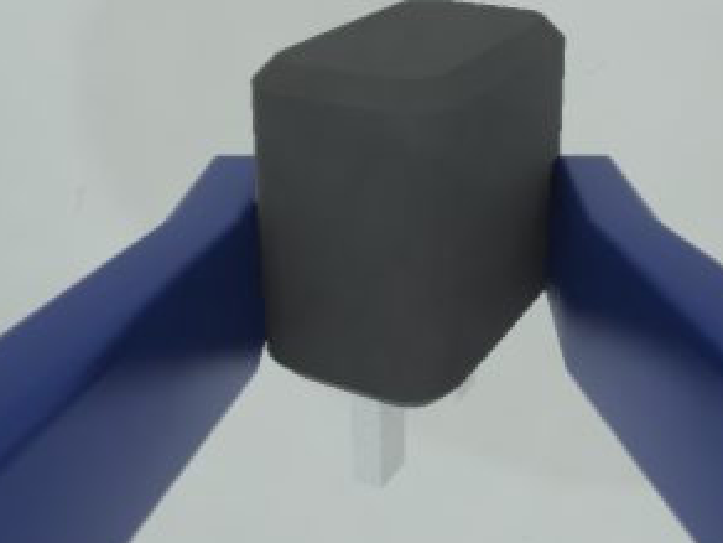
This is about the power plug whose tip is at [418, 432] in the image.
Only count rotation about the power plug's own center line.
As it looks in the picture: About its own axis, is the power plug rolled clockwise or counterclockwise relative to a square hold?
Clockwise
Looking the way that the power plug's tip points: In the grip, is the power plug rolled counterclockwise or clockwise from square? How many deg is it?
28 degrees clockwise
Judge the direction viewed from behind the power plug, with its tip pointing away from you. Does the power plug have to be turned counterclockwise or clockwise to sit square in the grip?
Counterclockwise
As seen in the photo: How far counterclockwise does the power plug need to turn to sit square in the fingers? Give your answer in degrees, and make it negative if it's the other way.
28
